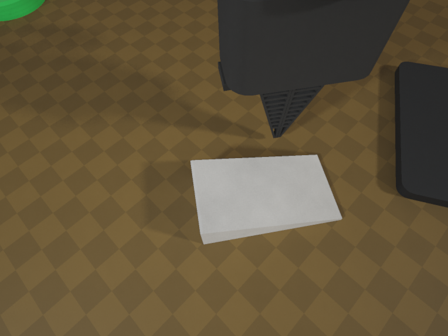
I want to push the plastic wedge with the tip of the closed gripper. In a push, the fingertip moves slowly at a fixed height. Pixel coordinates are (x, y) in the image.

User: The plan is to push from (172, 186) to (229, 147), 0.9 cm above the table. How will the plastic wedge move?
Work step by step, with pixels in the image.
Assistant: In the image, it goes mostly right.
The center of mass is at (247, 195).
The push's line passes above the center of mass.
Pushing right, above the center of mass, turns it clockwise.
Answer: It slides, and turns clockwise by about 35° (seen from above).
